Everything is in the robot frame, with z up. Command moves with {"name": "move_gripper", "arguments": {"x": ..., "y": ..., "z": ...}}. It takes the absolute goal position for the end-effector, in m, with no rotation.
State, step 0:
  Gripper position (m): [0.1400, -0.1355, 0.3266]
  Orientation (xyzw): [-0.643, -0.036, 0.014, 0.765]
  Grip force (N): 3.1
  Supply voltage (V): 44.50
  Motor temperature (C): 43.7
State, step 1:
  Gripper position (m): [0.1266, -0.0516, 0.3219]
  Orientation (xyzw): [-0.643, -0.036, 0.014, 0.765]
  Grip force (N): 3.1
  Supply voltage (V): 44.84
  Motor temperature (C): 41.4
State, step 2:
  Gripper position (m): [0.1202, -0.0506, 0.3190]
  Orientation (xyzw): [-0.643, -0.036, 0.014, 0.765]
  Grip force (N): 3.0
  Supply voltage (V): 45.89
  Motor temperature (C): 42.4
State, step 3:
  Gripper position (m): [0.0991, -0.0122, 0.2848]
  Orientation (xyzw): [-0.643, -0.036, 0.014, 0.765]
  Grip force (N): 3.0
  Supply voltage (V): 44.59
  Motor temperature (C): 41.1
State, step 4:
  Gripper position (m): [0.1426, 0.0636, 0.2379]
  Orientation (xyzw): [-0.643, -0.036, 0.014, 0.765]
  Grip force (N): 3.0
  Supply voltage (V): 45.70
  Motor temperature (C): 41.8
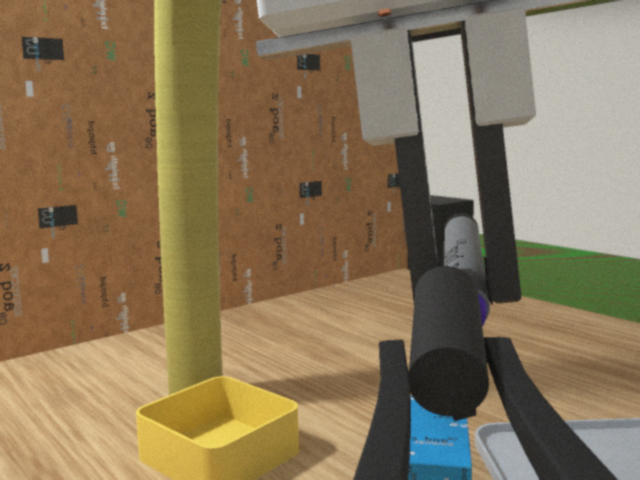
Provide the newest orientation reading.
[-0.643, -0.036, 0.014, 0.765]

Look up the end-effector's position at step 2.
[0.1202, -0.0506, 0.3190]

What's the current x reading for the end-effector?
0.1426

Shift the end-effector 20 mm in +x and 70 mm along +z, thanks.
{"name": "move_gripper", "arguments": {"x": 0.1626, "y": 0.0636, "z": 0.3079}}
